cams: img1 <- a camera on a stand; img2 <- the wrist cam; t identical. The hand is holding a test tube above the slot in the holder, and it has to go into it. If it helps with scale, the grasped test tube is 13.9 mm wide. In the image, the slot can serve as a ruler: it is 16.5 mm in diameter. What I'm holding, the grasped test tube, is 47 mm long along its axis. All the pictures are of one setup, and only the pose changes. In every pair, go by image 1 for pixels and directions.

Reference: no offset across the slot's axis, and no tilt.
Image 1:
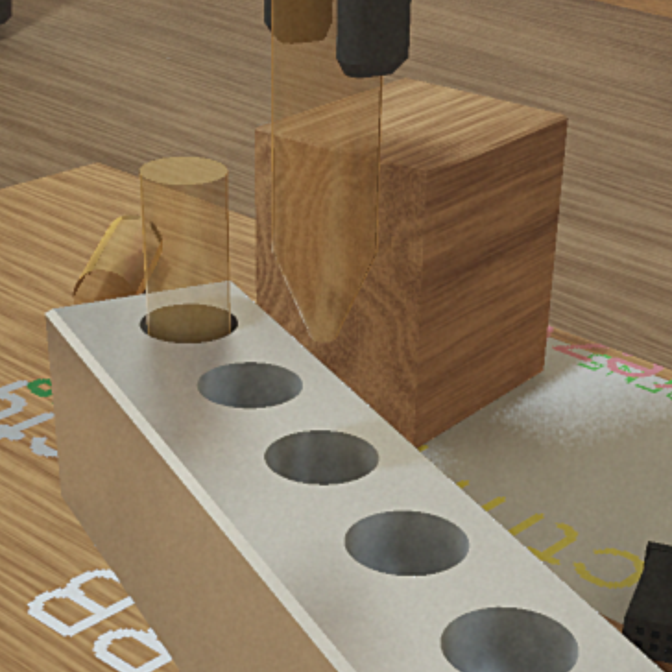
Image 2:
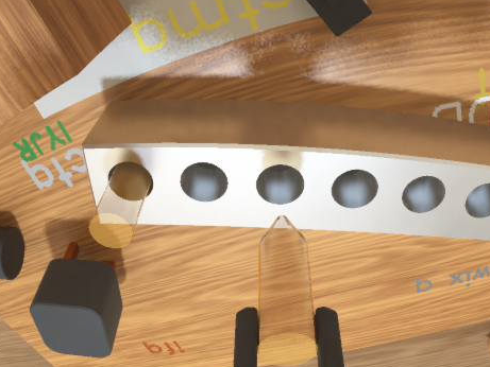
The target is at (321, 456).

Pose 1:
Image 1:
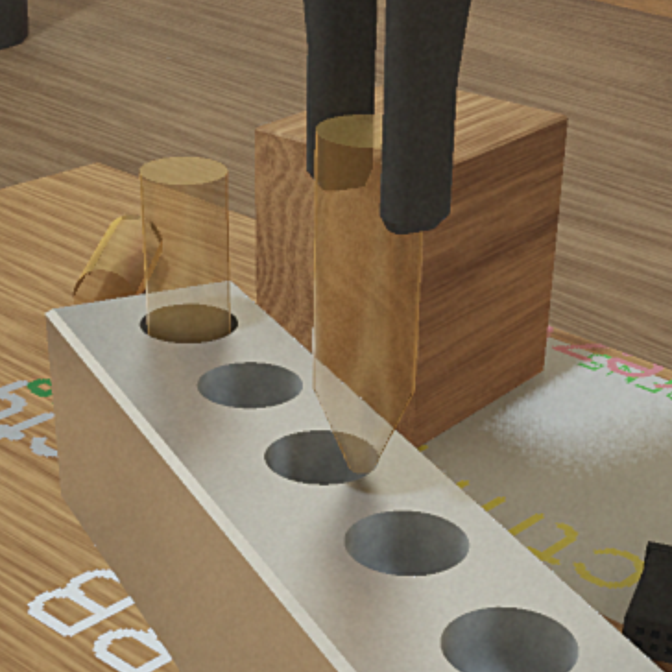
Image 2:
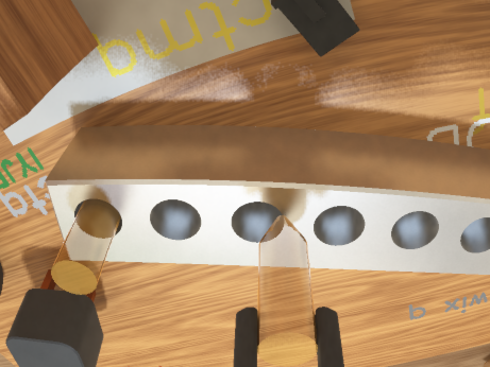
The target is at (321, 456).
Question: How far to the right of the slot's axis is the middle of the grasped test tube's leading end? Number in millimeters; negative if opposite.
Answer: 6

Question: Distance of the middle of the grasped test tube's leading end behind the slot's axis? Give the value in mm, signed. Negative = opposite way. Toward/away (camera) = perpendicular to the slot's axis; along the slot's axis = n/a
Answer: -5
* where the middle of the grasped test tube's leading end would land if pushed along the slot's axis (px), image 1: (361, 475)
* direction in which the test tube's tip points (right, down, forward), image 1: [-0.03, 0.85, 0.53]
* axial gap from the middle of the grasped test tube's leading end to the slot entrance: 1 mm

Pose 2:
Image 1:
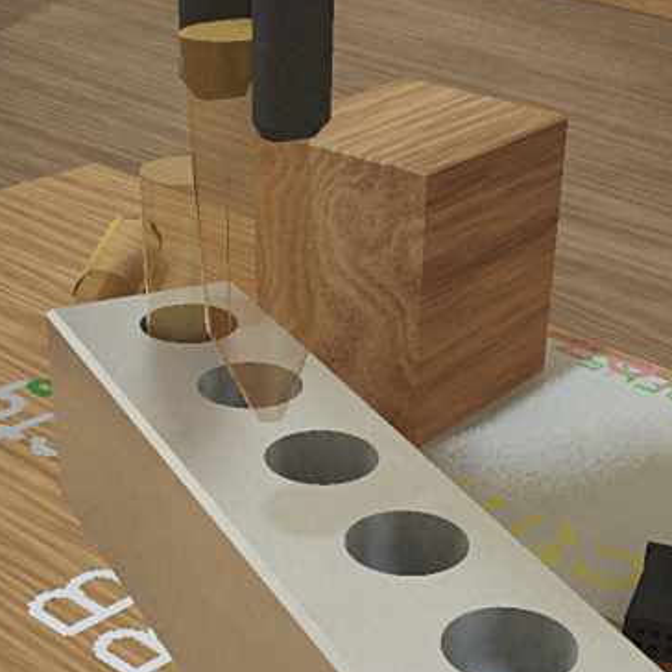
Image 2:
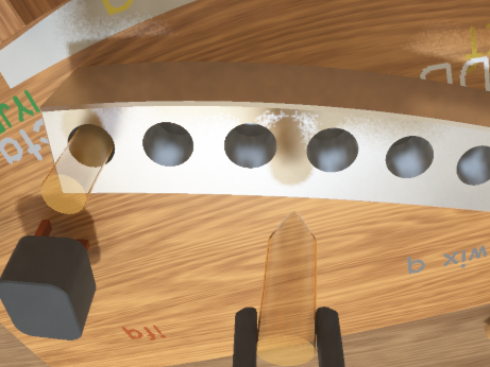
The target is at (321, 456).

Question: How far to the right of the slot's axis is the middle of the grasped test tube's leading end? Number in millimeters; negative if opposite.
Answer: -7

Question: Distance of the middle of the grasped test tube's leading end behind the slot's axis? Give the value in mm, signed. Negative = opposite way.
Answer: -19
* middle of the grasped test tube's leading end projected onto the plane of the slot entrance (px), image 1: (271, 523)
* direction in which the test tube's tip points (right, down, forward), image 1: [0.04, 0.88, 0.48]
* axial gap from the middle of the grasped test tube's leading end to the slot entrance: 16 mm

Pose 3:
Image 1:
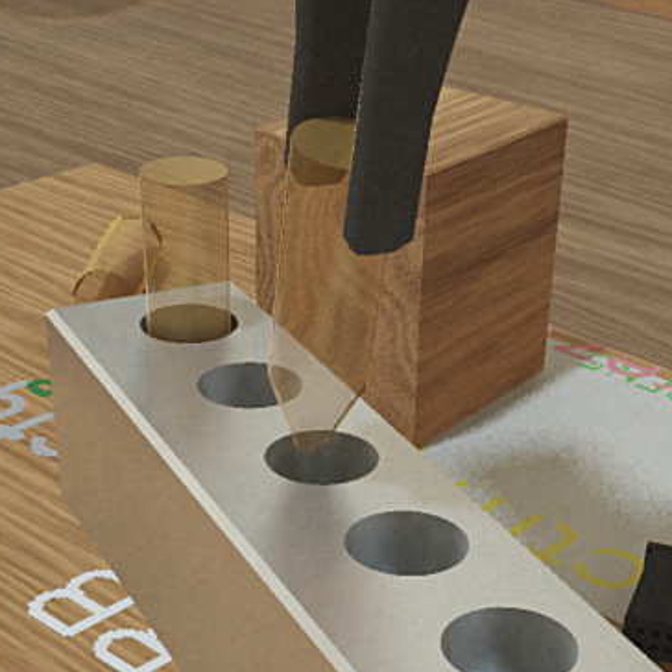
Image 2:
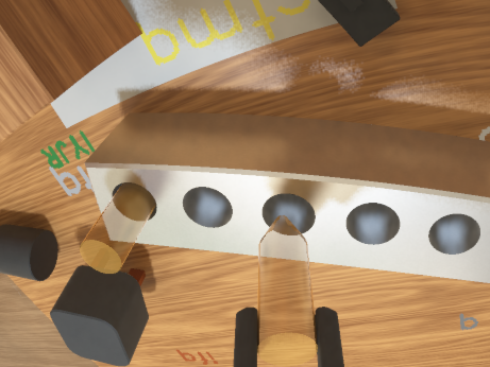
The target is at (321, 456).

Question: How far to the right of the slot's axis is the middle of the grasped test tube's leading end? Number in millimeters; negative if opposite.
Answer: -2

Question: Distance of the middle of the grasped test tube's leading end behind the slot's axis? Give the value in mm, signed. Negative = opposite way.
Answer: 1
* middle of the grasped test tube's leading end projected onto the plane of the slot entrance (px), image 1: (308, 452)
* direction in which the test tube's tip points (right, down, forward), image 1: [-0.13, 0.74, 0.66]
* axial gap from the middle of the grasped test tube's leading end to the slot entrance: 1 mm

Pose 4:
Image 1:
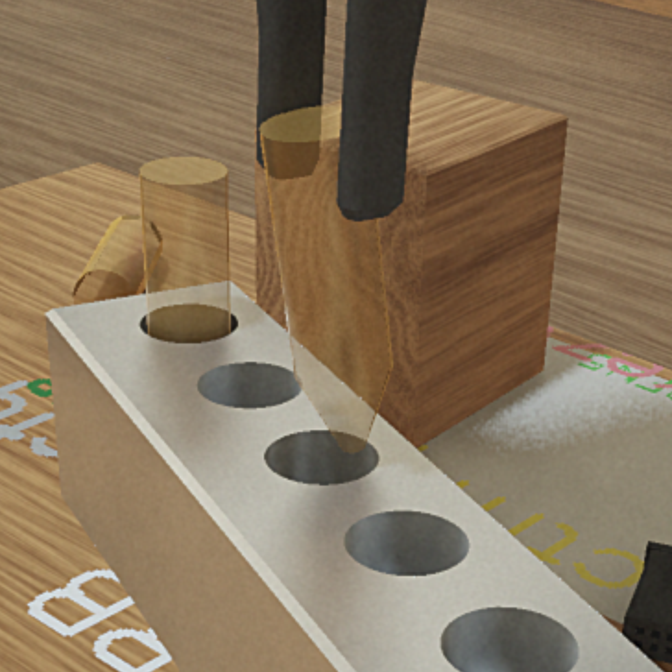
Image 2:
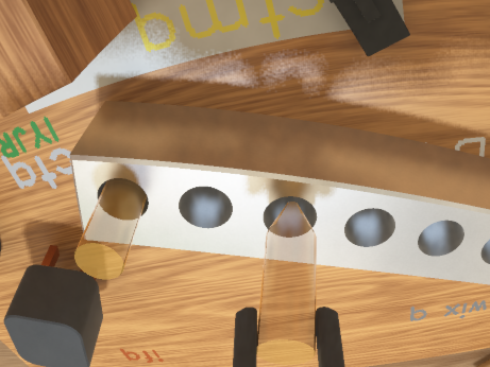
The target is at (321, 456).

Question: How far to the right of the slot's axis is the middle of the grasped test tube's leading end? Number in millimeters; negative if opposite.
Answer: 4

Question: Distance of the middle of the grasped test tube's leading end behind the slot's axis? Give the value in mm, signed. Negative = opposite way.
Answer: 3
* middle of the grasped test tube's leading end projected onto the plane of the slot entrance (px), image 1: (353, 449)
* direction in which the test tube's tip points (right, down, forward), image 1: [0.10, 0.83, 0.55]
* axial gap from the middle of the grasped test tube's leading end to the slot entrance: 0 mm

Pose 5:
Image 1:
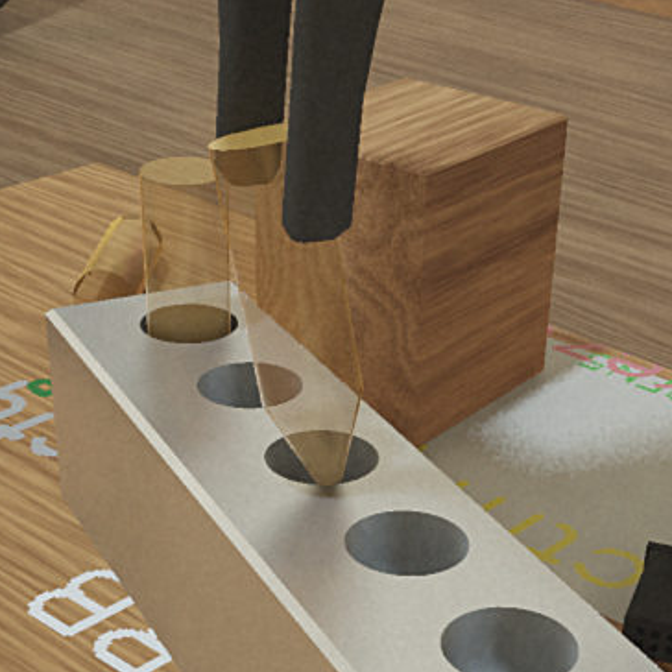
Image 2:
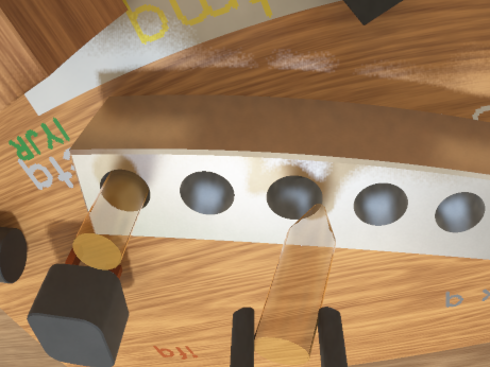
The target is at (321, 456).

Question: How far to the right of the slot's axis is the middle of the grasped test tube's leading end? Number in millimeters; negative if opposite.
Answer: 1

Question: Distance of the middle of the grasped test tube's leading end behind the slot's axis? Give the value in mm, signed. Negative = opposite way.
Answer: -8
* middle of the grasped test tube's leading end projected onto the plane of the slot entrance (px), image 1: (329, 484)
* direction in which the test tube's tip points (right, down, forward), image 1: [0.16, 0.89, 0.42]
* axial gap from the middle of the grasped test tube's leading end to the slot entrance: 1 mm
